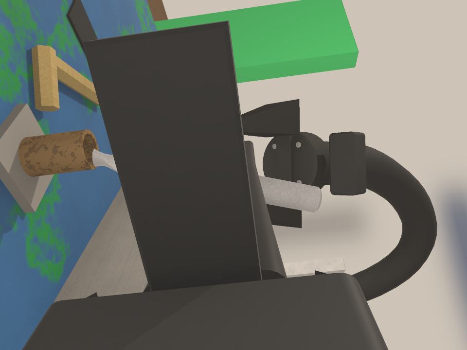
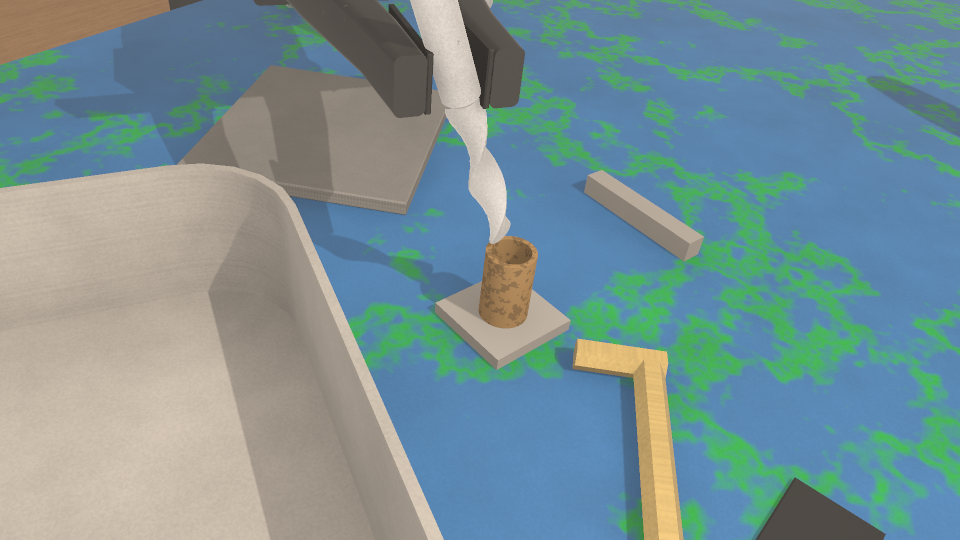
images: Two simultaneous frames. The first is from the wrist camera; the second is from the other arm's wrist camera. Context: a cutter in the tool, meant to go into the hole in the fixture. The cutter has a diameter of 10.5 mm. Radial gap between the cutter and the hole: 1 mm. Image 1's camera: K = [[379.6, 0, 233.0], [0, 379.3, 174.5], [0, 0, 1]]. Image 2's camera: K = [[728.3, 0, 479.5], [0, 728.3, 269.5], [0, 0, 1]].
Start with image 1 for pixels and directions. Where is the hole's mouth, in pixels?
(90, 149)

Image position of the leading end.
(95, 158)

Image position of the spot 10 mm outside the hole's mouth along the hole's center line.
(115, 146)

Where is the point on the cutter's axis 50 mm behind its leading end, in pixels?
(223, 182)

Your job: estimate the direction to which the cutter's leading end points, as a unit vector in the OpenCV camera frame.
[-0.98, -0.19, -0.09]

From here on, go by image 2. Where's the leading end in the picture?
(499, 232)

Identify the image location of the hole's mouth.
(511, 251)

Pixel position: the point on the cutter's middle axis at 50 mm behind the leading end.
(461, 95)

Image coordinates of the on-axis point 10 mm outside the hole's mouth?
(515, 224)

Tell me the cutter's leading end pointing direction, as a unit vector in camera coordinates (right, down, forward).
[0.22, 0.66, 0.72]

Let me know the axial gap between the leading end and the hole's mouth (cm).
0.3 cm

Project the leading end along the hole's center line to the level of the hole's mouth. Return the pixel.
(498, 241)

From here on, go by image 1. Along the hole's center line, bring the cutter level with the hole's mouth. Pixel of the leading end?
(86, 159)

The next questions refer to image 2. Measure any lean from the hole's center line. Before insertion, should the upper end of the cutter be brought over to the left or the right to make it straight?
right

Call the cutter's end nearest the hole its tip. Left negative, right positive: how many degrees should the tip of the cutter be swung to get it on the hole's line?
-16.6°

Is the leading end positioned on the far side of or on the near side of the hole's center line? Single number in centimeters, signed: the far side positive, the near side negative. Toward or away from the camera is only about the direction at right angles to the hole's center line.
0.4

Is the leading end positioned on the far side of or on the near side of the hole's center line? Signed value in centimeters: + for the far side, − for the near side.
0.4

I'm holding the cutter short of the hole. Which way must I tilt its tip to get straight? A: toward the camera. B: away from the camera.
A

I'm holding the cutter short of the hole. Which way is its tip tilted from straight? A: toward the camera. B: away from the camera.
B

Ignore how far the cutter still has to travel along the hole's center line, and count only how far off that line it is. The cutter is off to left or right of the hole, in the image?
Left

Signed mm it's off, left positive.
4 mm

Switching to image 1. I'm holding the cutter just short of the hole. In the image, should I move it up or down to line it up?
up

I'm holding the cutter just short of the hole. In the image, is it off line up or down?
down

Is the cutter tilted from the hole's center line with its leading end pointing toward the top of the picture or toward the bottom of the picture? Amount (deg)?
up, 18.3°

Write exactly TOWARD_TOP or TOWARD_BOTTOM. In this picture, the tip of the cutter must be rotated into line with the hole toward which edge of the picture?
TOWARD_BOTTOM

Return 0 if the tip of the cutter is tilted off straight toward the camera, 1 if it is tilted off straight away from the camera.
0
